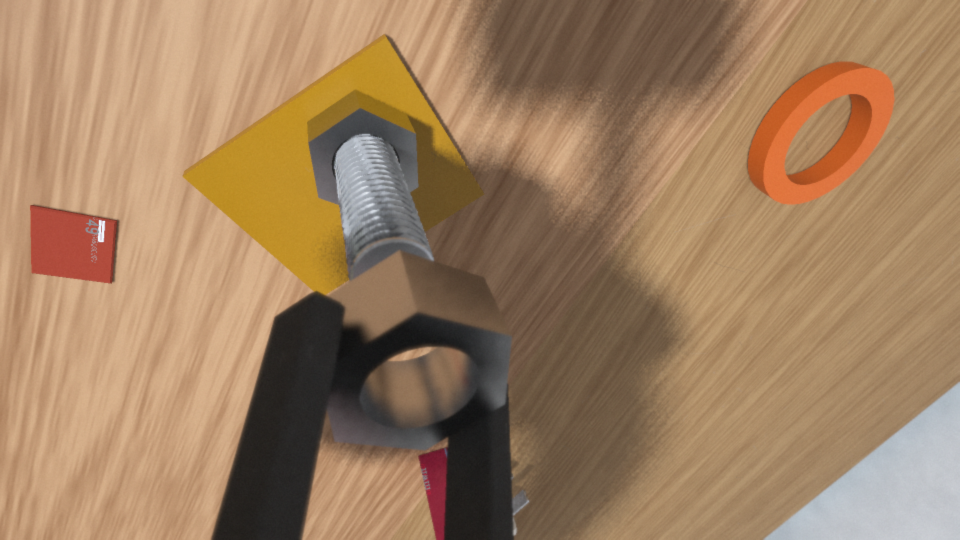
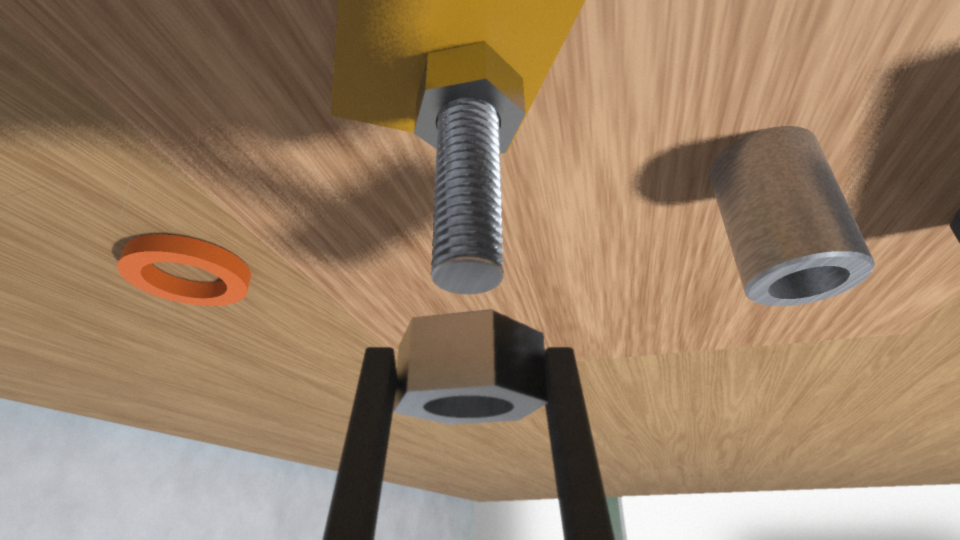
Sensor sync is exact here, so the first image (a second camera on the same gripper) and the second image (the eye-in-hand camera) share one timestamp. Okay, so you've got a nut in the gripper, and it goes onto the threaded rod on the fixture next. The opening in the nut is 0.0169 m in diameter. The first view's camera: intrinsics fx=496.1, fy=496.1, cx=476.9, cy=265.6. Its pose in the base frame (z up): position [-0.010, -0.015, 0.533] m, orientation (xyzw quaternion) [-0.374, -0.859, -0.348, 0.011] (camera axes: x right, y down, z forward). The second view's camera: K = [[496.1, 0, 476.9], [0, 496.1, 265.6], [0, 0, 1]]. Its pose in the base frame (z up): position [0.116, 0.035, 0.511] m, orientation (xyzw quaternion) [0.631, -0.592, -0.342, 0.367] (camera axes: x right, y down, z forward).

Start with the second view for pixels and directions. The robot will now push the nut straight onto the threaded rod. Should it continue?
Yes. It's lined up and straight, so guide it straight on.
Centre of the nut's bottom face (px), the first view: (405, 324)
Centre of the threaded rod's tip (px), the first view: (394, 275)
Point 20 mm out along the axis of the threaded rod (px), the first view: (414, 355)
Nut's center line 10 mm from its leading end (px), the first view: (416, 370)
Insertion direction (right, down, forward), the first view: [-0.28, -0.59, 0.76]
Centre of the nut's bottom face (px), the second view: (468, 338)
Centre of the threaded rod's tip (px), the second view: (467, 279)
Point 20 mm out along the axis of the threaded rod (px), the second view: (466, 371)
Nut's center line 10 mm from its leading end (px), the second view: (468, 388)
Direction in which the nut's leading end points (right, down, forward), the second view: [-0.01, -0.87, 0.50]
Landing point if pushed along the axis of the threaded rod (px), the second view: (469, 279)
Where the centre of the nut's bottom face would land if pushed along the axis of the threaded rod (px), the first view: (392, 274)
